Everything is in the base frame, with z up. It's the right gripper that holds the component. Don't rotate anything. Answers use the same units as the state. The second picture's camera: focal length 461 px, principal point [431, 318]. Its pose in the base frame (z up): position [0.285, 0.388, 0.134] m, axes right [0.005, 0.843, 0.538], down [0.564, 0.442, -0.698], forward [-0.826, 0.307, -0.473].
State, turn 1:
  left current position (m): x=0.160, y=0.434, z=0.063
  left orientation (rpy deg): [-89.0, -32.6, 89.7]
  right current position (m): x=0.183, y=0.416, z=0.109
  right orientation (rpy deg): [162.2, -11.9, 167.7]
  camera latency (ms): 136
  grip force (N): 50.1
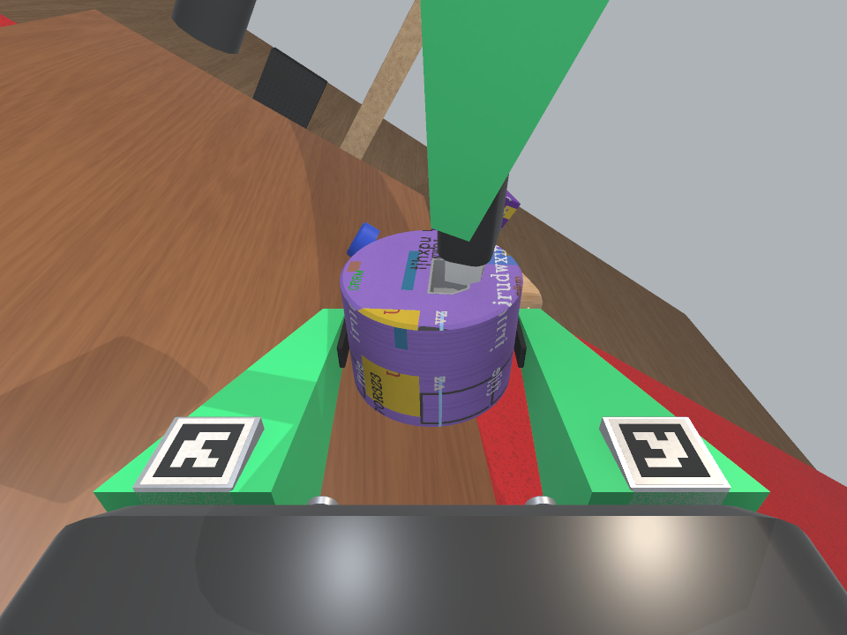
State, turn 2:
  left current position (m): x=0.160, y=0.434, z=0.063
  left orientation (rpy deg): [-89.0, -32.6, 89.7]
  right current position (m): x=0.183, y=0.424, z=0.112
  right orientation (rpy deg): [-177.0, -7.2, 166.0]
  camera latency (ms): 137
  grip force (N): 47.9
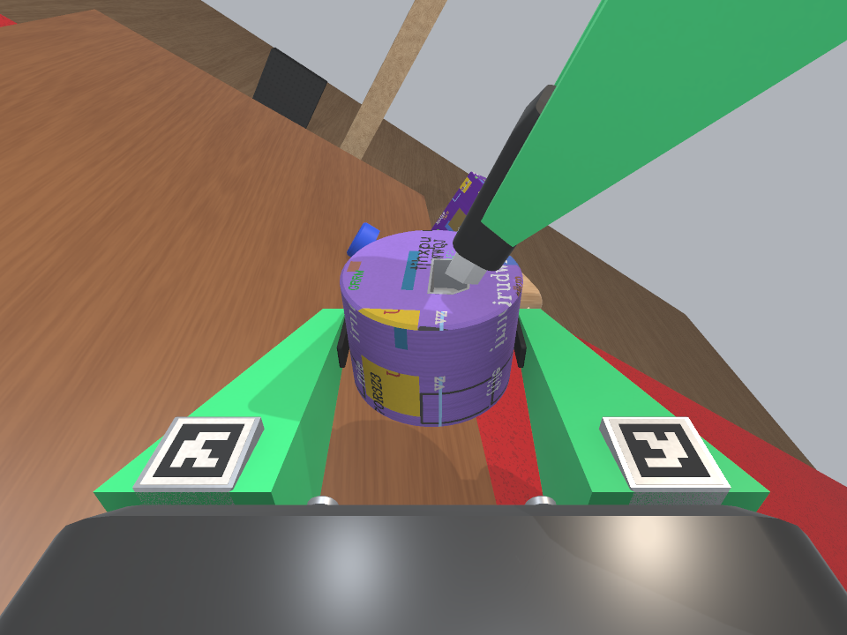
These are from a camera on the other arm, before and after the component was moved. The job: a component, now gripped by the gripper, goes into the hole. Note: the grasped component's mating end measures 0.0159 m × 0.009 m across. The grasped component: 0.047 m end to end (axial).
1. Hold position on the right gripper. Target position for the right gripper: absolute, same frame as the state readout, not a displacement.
x=0.183, y=0.424, z=0.112

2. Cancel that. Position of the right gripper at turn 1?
x=0.183, y=0.416, z=0.109
